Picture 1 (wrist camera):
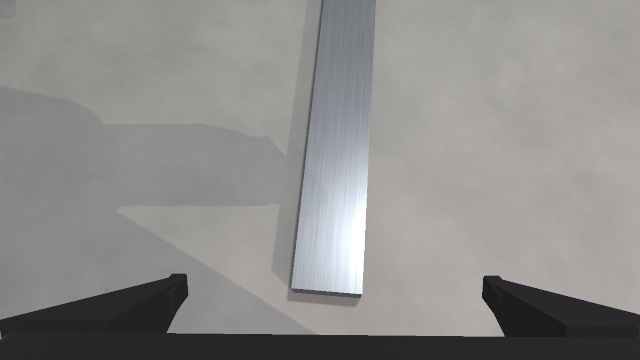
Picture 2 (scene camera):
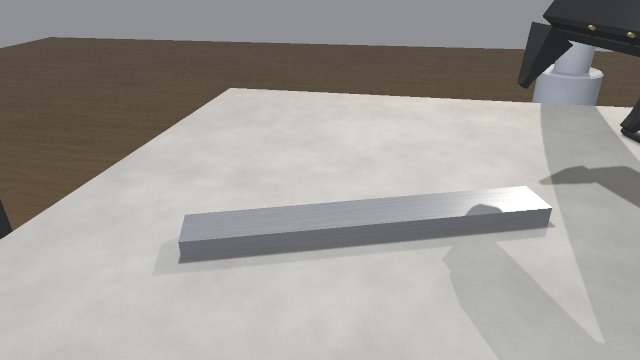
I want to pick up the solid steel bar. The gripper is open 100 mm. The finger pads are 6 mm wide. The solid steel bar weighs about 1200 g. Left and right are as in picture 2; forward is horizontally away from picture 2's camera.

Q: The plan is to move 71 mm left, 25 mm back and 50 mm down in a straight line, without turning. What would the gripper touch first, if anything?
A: Nothing
